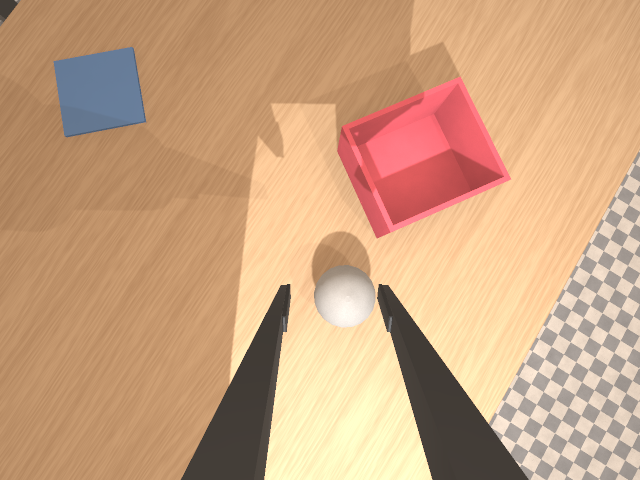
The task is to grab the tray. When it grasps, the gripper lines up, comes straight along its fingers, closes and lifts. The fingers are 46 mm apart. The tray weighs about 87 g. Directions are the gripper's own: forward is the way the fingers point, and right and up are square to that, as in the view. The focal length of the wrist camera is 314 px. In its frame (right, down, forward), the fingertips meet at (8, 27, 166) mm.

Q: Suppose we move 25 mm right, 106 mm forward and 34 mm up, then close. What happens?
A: It's held firmly, and lifts cleanly.
